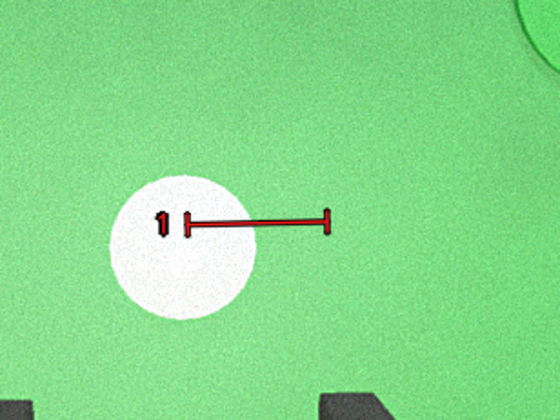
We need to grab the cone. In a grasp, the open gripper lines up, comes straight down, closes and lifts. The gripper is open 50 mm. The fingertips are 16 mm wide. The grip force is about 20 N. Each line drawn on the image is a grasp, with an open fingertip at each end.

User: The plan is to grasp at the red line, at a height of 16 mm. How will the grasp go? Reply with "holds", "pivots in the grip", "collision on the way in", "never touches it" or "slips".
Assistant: collision on the way in
